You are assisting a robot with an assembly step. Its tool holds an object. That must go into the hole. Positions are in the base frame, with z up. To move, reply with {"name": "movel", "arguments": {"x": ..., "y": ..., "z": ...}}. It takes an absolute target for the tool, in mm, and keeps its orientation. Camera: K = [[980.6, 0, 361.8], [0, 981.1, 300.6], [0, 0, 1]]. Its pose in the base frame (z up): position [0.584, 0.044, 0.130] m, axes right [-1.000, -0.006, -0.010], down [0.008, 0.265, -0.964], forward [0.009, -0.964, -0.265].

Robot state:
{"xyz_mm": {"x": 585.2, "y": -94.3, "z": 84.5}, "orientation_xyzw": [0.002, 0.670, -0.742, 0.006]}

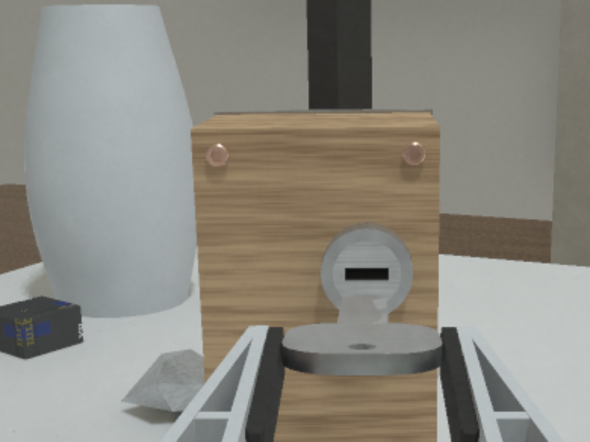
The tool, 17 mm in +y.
{"name": "movel", "arguments": {"x": 585.2, "y": -77.3, "z": 84.5}}
